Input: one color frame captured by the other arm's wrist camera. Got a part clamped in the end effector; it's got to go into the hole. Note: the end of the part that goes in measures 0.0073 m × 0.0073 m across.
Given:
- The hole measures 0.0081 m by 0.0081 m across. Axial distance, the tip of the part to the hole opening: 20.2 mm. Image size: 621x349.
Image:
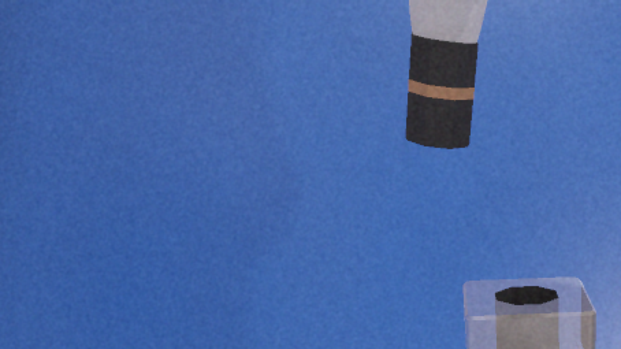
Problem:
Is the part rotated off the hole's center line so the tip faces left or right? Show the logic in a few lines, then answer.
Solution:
Tip at [437, 141]
10 mm back along its center line: [443, 51]
If it were straight, that would be at [432, 49]
The difference has a component of 12.1 px right
At about 8.99 px/mm, that's 12.1 / 8.99 = 1.3 mm
Its rear end leans asin(1.3 / 10) = 7° that way, so its tip points left
Answer: left
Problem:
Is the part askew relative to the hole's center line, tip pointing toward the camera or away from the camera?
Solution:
away
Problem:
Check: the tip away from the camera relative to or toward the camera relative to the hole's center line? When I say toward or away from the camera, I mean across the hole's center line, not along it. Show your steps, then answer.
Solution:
Tip at [437, 141], hole at [526, 295]
Gap along the axis ≈ 20.2 mm
Pushed straight in, it lands at [446, 306]
Its miss has a component of 8.8 px toward the camera
Scale that way ≈ 2.35 px/mm
Offset = 8.8 / 2.35 = 3.7 mm
Answer: toward
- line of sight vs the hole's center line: 73°
